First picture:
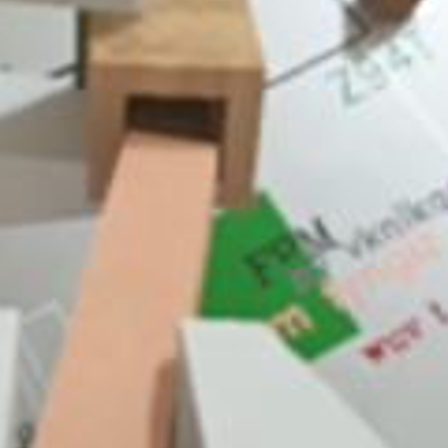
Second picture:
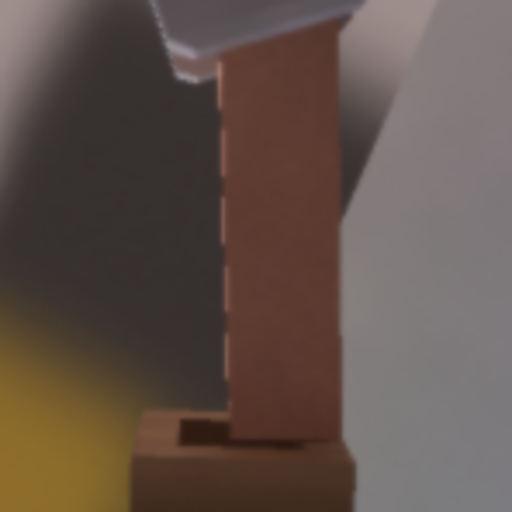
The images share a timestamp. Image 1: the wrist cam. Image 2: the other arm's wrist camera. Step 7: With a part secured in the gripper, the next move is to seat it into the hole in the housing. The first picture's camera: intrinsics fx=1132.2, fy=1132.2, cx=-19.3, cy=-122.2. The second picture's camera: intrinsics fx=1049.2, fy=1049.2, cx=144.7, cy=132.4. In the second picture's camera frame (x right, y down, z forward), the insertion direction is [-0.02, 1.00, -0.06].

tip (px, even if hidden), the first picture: (170, 174)
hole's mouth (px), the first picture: (173, 137)
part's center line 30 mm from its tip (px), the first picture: (122, 385)
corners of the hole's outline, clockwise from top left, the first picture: (124, 93), (228, 97), (221, 181), (120, 176)
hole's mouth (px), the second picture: (239, 433)
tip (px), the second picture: (282, 421)
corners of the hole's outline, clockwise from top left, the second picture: (180, 418), (294, 422), (305, 449), (177, 445)
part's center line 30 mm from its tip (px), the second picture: (276, 81)
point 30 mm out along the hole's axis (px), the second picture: (243, 94)
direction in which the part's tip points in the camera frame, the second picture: [0.04, 0.99, 0.14]
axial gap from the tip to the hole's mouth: 1 mm
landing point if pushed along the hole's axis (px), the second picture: (282, 435)
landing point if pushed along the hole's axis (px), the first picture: (169, 167)
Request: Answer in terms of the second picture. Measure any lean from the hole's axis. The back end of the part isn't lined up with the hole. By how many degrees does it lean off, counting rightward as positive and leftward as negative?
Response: -1.8°
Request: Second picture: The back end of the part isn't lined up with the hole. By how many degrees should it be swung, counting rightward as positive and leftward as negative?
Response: +1.8°
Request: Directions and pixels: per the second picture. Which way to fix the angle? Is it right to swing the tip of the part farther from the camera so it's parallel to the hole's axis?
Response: no
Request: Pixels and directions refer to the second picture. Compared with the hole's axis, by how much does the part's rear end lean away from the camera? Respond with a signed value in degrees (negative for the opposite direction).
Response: -11.7
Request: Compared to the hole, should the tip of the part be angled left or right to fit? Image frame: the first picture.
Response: Left.
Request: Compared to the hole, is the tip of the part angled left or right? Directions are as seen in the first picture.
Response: Right.
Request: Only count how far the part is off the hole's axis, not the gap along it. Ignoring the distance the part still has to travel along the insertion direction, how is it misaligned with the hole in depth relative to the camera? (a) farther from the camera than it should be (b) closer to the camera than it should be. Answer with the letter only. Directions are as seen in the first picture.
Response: a
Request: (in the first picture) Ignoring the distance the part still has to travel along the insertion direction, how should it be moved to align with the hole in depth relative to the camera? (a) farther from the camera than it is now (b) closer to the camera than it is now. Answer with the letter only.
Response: b
